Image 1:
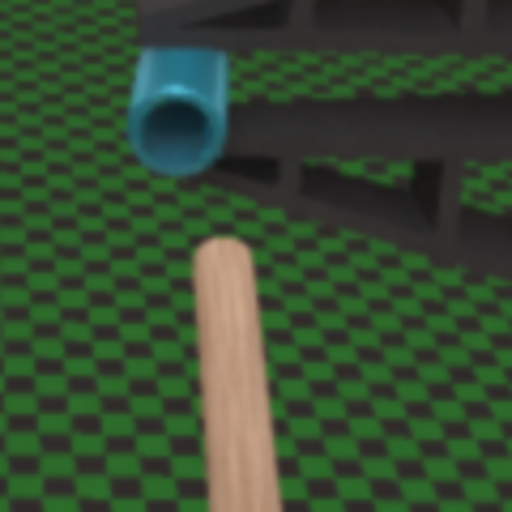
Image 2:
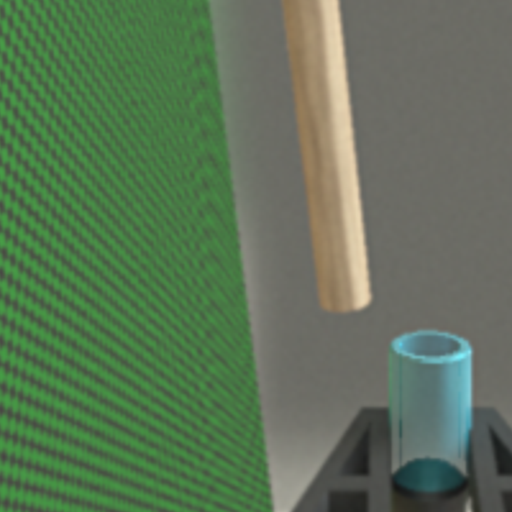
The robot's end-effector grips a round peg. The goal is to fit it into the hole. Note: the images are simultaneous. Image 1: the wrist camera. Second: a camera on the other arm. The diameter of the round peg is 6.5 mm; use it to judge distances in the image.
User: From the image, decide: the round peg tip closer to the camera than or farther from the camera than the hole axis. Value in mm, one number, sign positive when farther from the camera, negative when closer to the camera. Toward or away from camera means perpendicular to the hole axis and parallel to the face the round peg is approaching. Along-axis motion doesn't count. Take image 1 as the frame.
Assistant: 11.1
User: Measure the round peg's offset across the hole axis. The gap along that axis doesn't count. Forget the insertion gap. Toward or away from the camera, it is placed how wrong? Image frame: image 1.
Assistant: Too far away from the camera
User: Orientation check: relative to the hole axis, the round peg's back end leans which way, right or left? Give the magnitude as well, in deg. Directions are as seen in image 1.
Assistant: right, 5°
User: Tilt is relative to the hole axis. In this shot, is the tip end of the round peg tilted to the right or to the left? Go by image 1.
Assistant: It's tilted to the left.
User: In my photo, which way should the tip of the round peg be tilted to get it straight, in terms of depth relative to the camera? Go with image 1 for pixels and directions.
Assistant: Away from the camera
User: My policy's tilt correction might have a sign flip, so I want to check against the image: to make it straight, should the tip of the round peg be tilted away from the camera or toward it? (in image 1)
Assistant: The tip should be tilted away from the camera.
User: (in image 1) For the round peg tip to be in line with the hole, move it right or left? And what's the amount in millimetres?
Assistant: left, 6.5 mm
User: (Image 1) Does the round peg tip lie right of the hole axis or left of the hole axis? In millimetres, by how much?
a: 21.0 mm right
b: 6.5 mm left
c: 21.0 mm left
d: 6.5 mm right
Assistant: d
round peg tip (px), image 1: [222, 262]
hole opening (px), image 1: [175, 134]
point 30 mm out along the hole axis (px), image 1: [159, 264]
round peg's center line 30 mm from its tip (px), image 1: [239, 441]
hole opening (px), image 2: [430, 345]
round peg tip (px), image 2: [344, 301]
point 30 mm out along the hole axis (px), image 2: [432, 127]
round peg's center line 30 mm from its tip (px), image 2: [318, 73]
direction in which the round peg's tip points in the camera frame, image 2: [0.10, 0.96, 0.28]
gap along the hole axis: 8.4 mm
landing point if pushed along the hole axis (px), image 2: [345, 362]
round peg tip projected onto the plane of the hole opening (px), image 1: [224, 227]
